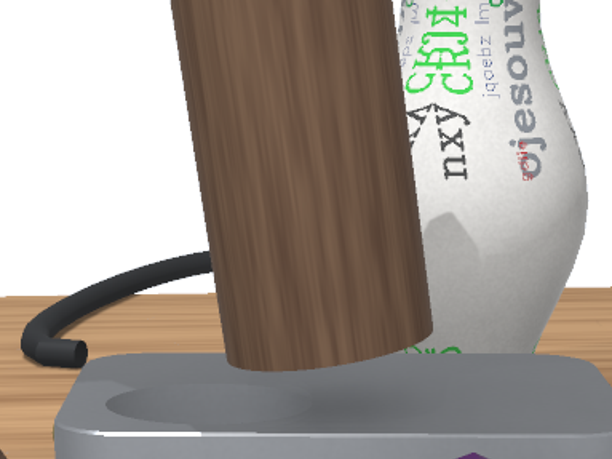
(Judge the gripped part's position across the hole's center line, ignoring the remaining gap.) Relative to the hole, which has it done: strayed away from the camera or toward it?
toward
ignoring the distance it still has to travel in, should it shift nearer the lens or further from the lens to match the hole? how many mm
further from the lens, 2.8 mm
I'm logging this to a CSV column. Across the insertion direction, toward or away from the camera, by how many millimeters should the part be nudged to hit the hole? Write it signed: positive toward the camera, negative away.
-2.8
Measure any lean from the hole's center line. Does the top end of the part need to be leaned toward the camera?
No
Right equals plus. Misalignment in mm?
15.0 mm
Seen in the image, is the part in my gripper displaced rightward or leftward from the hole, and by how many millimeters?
Rightward, 15.0 mm
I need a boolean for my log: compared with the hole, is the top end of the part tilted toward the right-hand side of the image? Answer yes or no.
no
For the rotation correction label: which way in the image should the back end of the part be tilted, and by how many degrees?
Right, 9°
